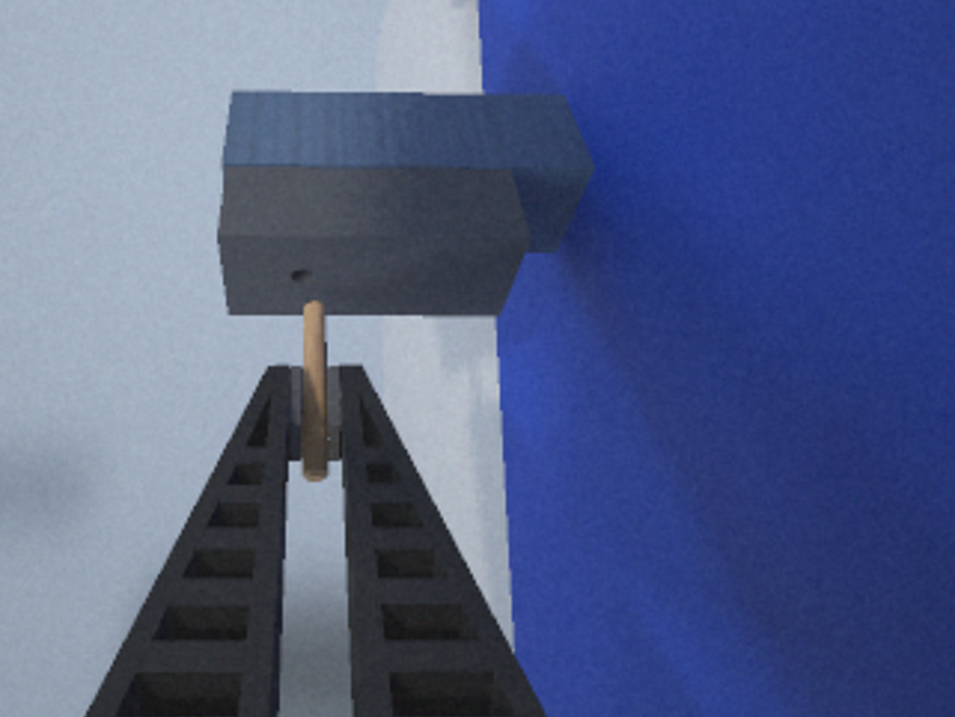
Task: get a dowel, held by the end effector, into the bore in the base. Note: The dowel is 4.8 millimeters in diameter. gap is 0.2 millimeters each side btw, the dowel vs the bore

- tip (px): (314, 305)
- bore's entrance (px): (302, 276)
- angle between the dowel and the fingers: 24°
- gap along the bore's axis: 4 mm
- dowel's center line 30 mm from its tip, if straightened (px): (315, 451)
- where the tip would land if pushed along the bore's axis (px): (314, 289)
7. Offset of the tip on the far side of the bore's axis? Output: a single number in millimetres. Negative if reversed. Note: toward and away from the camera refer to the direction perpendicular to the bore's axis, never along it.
5
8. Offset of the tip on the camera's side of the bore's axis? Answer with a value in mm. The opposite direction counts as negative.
-5
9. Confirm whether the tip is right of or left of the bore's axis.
right
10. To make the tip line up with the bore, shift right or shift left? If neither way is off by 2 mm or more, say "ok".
left
